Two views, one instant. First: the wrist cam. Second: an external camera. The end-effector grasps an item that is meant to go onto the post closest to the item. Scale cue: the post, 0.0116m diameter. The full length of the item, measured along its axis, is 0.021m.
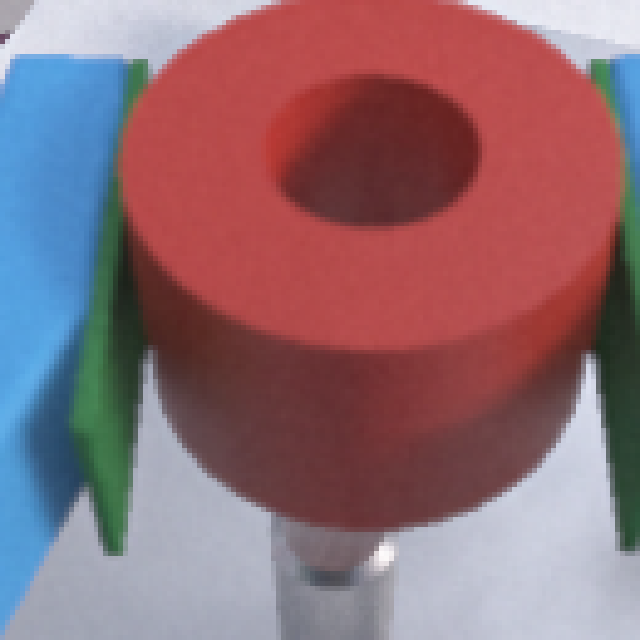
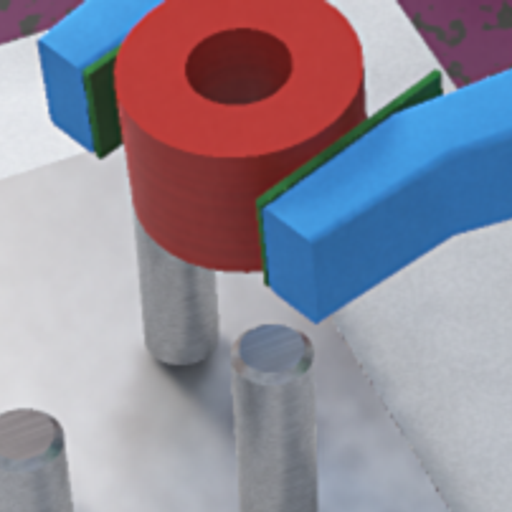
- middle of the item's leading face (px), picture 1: (368, 348)
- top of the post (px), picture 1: (334, 526)
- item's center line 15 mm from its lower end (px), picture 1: (371, 214)
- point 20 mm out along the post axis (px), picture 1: (333, 415)
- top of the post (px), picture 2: (271, 348)
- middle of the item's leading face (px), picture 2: (250, 185)
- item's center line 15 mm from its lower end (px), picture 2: (242, 102)
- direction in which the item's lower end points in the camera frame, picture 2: [0.06, 0.57, 0.82]
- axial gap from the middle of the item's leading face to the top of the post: 29.5 mm
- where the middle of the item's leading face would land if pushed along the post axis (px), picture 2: (258, 338)
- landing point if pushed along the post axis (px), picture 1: (363, 524)
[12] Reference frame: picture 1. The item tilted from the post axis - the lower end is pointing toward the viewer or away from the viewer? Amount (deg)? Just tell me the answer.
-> 3° toward
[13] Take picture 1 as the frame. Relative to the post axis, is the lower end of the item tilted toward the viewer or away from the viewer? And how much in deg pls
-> 3° toward
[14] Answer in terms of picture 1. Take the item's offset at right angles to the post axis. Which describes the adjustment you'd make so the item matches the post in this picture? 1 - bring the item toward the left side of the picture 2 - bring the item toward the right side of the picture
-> 1
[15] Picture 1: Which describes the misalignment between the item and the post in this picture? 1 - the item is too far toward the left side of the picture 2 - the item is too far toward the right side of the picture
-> 2
